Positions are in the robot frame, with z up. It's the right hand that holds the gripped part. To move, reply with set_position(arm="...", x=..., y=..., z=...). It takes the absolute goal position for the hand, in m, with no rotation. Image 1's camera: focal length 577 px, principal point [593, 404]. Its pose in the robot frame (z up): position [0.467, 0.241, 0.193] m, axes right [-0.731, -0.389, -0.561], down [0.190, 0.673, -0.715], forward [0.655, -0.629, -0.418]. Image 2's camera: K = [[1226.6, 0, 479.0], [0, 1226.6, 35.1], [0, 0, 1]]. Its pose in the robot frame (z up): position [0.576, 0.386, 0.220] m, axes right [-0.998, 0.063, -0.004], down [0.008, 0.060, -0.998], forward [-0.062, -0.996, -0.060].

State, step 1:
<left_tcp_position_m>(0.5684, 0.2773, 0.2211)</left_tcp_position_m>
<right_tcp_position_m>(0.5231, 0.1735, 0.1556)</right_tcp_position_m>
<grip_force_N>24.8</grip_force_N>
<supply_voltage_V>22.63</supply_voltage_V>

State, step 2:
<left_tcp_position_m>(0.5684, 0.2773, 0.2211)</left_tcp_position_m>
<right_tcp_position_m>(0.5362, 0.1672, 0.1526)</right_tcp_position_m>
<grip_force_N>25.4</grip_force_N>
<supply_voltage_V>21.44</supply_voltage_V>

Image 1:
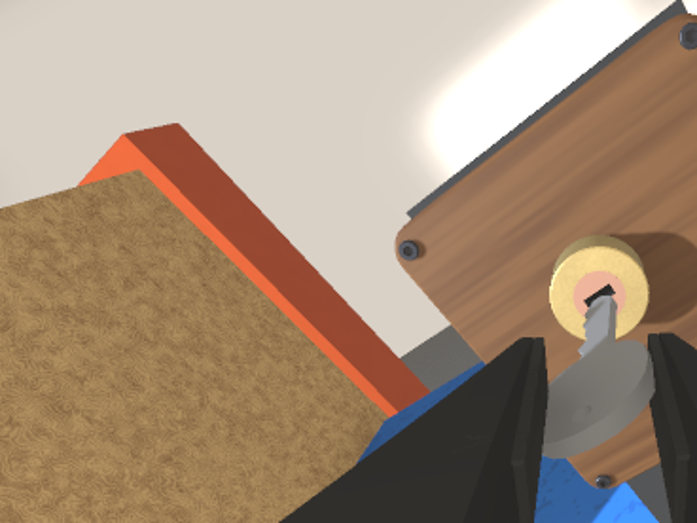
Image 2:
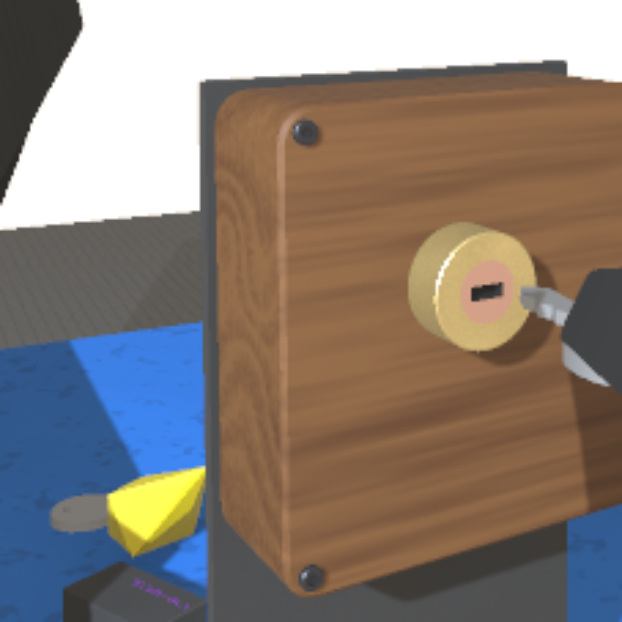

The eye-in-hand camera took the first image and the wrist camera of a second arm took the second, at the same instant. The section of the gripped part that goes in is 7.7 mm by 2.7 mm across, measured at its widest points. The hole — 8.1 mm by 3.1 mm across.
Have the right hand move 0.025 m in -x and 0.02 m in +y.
set_position(arm="right", x=0.5112, y=0.1872, z=0.1526)
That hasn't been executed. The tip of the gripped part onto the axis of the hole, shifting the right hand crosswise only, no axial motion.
set_position(arm="right", x=0.5376, y=0.1680, z=0.1504)
